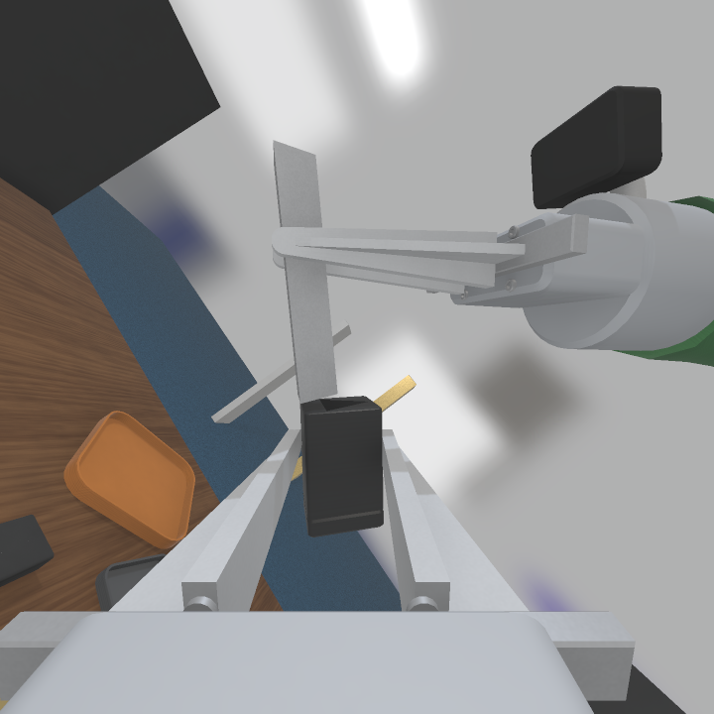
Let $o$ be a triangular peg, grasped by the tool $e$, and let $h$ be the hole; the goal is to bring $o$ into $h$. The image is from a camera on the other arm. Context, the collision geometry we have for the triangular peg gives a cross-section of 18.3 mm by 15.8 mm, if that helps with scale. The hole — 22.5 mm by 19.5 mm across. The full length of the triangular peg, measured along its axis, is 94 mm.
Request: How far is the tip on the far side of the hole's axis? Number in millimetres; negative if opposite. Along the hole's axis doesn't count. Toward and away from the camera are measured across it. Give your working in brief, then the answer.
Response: Tip at (312, 397), hole at (338, 403)
Gap along the axis ≈ 3.3 mm
Pushed straight in, it lands at (312, 405)
Its miss has a component of 0.3 px to the near side
Scale that way ≈ 0.53 px/mm
Offset = 0.3 / 0.53 = 0.6 mm
Answer: -0.6
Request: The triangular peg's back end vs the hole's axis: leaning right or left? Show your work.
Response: Tip at (312, 397)
50 mm back along its center line: (299, 271)
If it were straight, that would be at (308, 271)
The difference has a component of 8.5 px left
At about 2.58 px/mm, that's 8.5 / 2.58 = 3.3 mm
Its back end leans asin(3.3 / 50) = 4° that way, so its tip points right
Answer: left
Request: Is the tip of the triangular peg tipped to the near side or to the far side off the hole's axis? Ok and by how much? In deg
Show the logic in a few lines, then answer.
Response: If it were straight, the triangular peg would be seen about 79° from end-on
It's seen about 78° from end-on
Its back end leans 79 - 78 = 1° to the near side, so its tip points to the far side
Answer: far side, 1°
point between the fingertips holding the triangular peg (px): (272, 248)
